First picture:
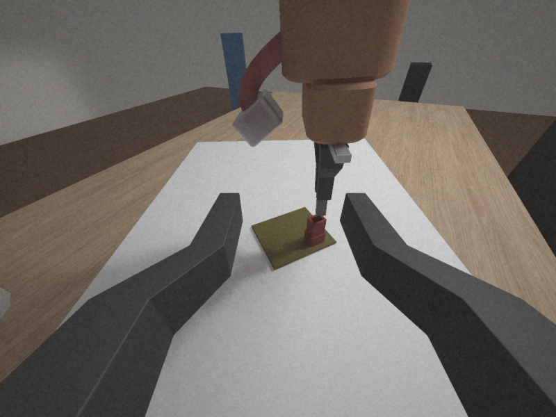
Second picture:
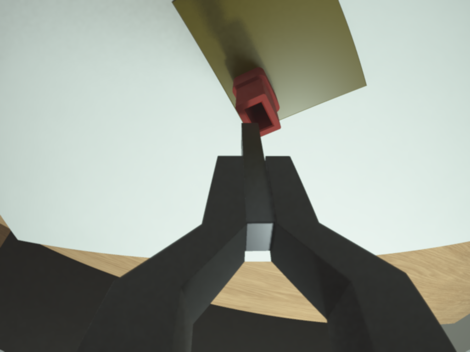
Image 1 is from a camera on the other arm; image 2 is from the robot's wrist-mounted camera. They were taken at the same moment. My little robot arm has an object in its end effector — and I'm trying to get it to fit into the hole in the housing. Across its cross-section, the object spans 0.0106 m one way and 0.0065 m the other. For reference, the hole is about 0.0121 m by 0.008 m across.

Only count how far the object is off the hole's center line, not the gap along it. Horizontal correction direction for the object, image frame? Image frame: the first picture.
left
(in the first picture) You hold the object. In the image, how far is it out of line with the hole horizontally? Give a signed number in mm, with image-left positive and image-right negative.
-3 mm
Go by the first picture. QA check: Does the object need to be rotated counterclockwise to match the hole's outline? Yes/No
Yes
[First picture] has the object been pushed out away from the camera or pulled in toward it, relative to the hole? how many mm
pulled in toward the camera, 4 mm
